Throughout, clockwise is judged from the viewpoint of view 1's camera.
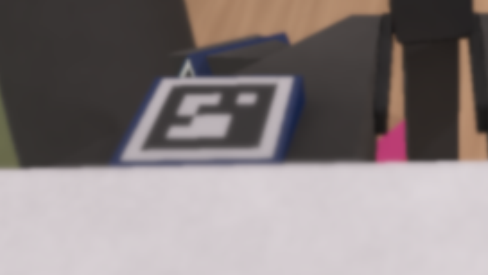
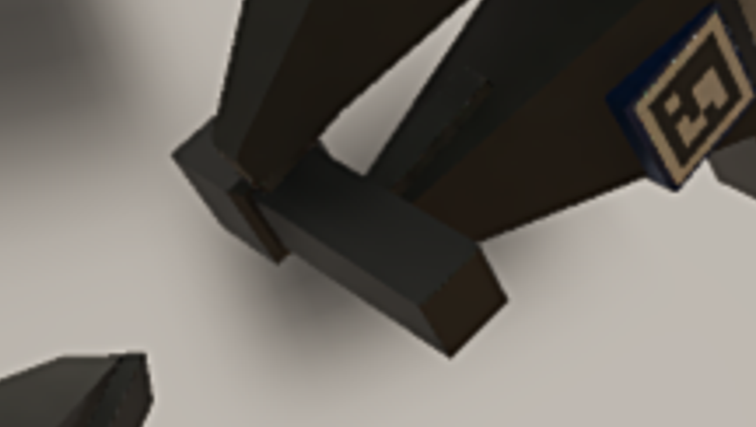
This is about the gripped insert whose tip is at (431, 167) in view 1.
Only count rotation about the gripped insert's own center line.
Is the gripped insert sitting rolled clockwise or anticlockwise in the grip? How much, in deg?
8° anticlockwise
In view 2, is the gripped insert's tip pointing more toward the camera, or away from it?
toward
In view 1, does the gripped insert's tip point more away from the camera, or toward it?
away
